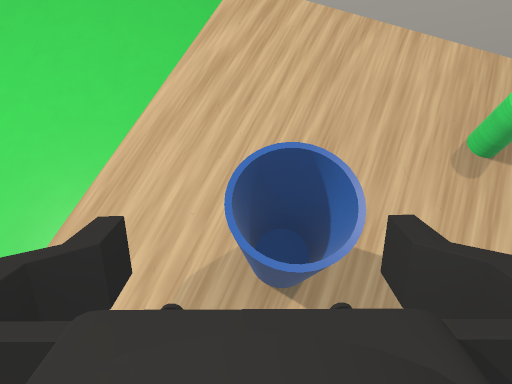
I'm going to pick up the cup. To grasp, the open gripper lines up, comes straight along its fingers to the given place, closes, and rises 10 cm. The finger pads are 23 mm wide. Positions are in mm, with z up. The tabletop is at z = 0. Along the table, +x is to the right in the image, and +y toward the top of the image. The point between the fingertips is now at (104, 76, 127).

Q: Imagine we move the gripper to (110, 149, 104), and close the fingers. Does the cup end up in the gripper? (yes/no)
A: no

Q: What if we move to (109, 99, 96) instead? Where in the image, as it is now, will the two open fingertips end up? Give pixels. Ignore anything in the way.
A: (169, 217) and (364, 216)

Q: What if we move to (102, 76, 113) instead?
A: (137, 256) and (367, 255)

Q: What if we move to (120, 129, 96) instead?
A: (198, 160) and (379, 159)

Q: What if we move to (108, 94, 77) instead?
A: (175, 239) and (353, 238)

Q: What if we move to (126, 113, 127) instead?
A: (197, 157) and (424, 156)

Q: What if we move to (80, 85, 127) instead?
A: (67, 223) and (315, 222)

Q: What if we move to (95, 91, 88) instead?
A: (142, 239) and (333, 238)
